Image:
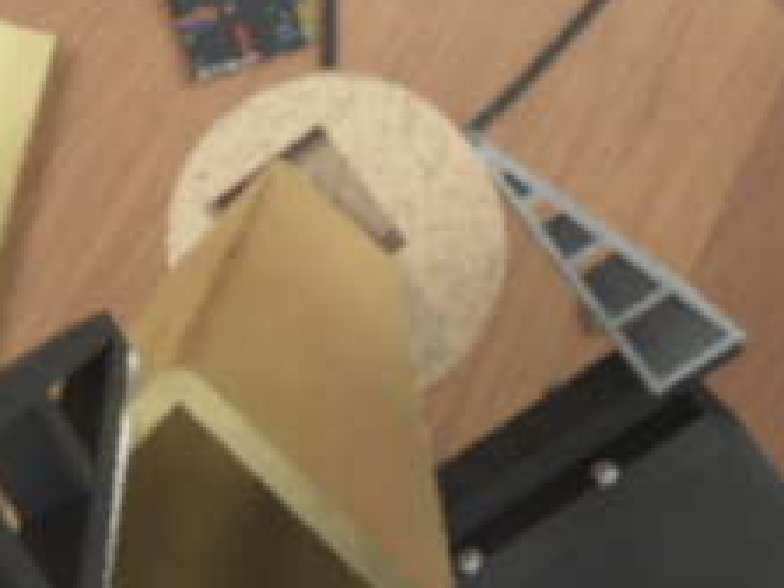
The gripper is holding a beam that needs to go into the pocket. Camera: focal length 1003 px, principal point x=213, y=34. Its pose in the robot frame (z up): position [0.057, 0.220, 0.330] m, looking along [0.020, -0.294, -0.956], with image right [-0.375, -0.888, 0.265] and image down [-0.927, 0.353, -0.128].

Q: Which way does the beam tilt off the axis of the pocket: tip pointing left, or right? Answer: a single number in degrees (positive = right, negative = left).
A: 1
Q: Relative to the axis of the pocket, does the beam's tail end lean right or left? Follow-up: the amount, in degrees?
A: Left, 1 degree
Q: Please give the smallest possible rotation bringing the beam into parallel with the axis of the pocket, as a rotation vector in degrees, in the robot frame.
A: [1, 0, 0]
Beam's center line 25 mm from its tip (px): x=273, y=309
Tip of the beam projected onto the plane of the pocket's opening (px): x=289, y=235
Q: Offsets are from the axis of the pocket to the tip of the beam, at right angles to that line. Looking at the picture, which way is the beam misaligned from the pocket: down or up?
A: Down
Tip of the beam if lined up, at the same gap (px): x=299, y=257
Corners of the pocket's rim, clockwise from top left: x=201, y=208, x=319, y=122, x=408, y=243, x=288, y=327
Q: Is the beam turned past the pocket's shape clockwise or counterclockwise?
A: counterclockwise
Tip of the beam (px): x=283, y=268
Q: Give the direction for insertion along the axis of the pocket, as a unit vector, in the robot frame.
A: [0.00, -0.40, -0.91]
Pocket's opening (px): x=303, y=225
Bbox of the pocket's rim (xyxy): [201, 122, 408, 327]
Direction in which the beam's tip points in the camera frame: [0.13, -0.02, 0.99]
